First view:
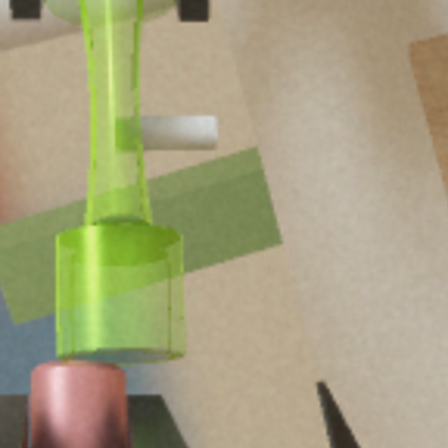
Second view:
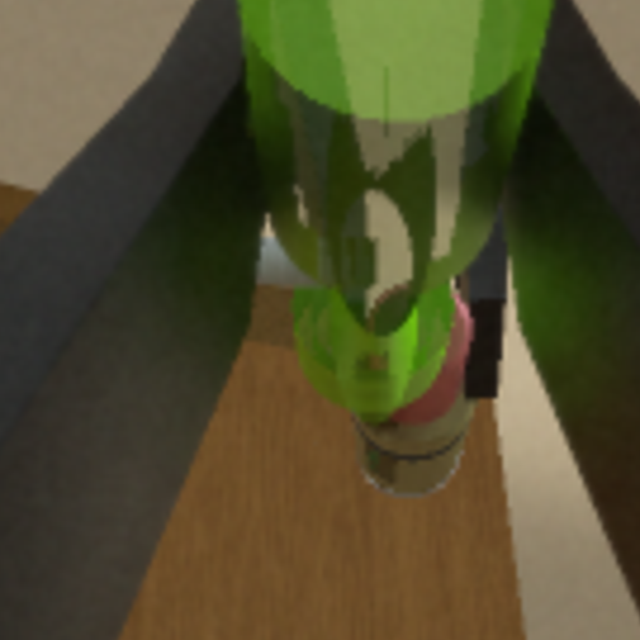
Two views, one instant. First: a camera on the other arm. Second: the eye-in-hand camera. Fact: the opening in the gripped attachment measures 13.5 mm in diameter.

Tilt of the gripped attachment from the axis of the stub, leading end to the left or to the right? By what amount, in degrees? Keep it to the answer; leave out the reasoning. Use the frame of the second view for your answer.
Left, 1.4°

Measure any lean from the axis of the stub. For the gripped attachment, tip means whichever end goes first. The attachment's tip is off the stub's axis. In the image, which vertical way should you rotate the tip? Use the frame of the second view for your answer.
Up

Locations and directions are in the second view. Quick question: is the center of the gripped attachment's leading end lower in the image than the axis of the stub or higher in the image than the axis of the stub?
Lower

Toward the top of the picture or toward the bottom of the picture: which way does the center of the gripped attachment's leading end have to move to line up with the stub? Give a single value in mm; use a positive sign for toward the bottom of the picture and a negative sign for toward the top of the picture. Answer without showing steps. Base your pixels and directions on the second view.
-2

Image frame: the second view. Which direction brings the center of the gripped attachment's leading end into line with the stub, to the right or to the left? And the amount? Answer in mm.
Right, 6 mm
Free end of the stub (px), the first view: [78, 367]
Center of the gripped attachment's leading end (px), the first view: [121, 357]
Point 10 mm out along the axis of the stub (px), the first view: [79, 292]
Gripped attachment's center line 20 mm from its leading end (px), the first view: [118, 212]
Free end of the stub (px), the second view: [419, 328]
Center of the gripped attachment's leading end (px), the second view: [370, 342]
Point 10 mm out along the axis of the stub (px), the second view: [421, 308]
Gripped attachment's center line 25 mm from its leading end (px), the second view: [375, 281]
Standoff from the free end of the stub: 2 mm
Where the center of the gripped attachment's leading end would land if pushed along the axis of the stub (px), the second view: [370, 345]
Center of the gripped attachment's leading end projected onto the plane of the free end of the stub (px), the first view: [121, 369]

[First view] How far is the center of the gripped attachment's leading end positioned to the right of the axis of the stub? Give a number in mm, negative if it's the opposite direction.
6

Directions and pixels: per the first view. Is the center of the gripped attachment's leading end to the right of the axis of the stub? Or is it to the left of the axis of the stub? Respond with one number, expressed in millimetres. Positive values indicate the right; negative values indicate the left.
6
